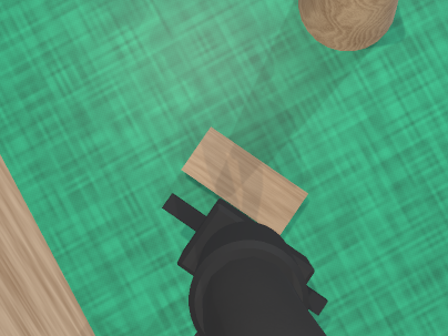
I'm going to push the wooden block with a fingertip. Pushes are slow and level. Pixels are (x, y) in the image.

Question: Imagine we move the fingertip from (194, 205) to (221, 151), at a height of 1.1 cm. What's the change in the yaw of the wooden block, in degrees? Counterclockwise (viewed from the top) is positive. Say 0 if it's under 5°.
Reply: -36
